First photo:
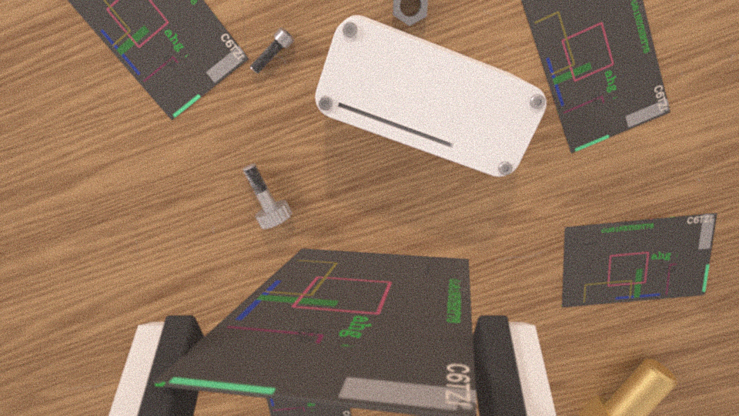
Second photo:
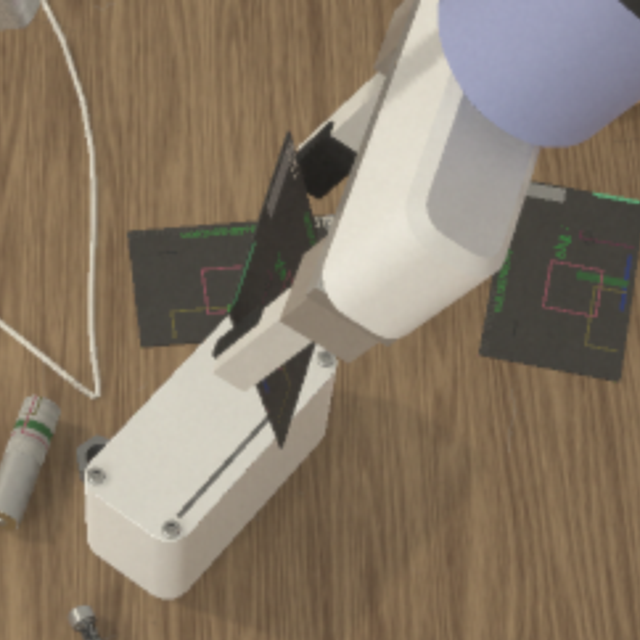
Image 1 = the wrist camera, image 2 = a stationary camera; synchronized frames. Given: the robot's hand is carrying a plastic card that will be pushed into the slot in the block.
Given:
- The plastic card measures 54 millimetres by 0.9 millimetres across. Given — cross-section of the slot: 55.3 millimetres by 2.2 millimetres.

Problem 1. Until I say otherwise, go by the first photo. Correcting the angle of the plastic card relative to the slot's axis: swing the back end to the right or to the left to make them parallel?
Right

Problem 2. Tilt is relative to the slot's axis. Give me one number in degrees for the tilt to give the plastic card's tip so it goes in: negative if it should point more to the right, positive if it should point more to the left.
+8°

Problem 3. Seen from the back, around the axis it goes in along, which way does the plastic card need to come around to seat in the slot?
Clockwise

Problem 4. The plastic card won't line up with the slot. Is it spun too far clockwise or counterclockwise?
It's spun 20° too far counterclockwise.

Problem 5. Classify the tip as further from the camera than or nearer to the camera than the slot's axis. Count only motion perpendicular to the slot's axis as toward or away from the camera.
Further

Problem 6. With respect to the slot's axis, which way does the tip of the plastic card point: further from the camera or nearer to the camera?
Further
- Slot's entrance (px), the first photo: (396, 125)
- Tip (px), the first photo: (383, 254)
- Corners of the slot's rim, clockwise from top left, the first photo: (339, 102), (453, 143), (451, 148), (337, 106)
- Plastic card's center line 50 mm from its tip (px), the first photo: (351, 315)
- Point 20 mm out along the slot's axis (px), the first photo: (398, 136)
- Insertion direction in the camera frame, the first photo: [0.00, -0.37, 0.93]
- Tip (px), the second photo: (306, 368)
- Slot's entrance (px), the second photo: (228, 461)
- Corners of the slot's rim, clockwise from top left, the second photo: (274, 407), (279, 410), (180, 518), (175, 514)
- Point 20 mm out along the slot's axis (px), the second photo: (230, 431)
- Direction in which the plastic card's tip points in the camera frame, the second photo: [0.22, 0.32, 0.92]
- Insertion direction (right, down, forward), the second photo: [0.00, 0.42, 0.91]
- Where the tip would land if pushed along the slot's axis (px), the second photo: (287, 500)
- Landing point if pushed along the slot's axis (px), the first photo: (379, 175)
